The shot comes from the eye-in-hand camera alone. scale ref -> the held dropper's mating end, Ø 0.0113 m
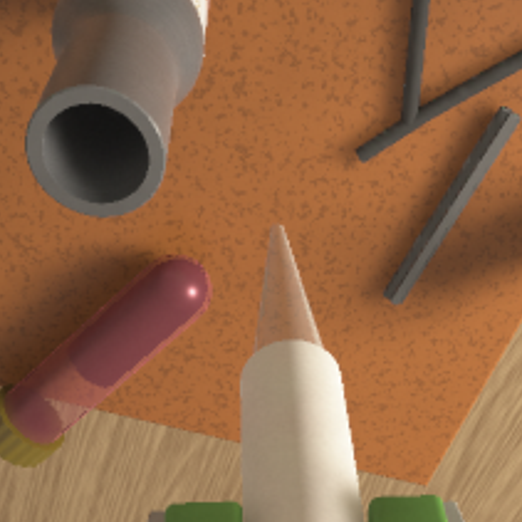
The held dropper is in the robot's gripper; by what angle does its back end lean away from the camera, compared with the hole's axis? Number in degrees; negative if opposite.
0

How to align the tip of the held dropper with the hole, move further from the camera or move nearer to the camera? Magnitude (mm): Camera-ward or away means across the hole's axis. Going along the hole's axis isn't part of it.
Nearer, 3.3 mm

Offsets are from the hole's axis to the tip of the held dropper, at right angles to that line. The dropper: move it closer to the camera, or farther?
Closer

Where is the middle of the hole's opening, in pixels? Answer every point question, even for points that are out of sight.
[96, 155]

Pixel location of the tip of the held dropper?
[277, 229]

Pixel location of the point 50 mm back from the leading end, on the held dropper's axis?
[292, 396]

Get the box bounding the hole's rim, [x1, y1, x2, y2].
[41, 103, 149, 203]

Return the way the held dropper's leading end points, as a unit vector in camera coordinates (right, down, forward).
[-0.10, -0.61, 0.79]

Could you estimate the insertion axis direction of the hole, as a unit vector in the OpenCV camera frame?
[-0.10, -0.61, 0.79]

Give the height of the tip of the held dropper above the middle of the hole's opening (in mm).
14.0 mm

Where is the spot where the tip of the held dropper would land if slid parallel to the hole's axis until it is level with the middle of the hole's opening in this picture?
[274, 195]
